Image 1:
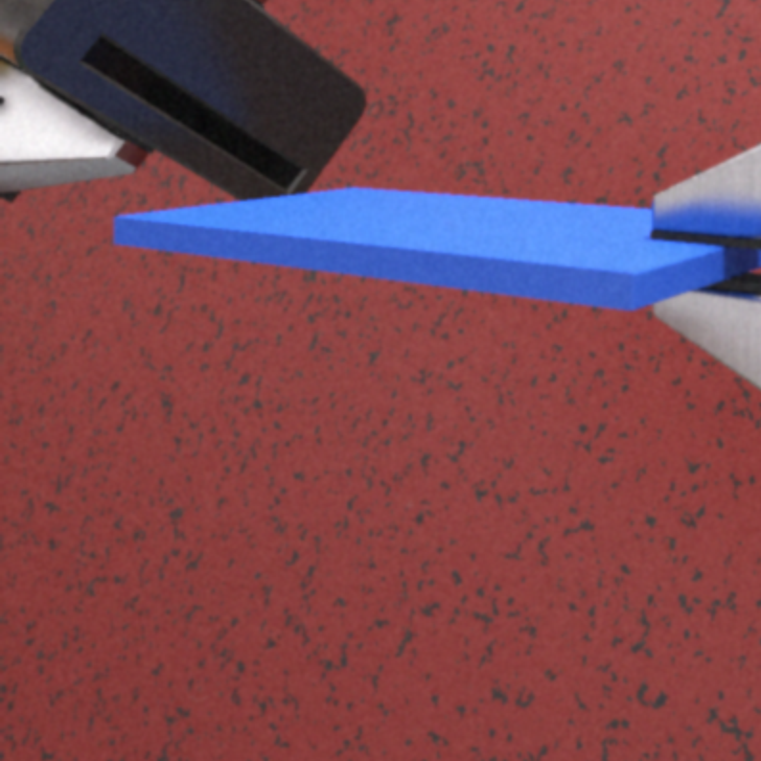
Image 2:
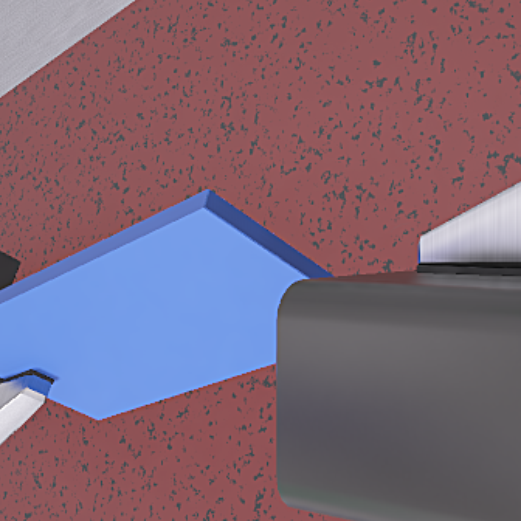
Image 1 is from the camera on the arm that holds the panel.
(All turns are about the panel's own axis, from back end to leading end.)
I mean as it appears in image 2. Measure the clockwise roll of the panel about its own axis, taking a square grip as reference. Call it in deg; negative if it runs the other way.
0
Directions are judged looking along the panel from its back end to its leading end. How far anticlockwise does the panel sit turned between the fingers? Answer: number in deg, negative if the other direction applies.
0
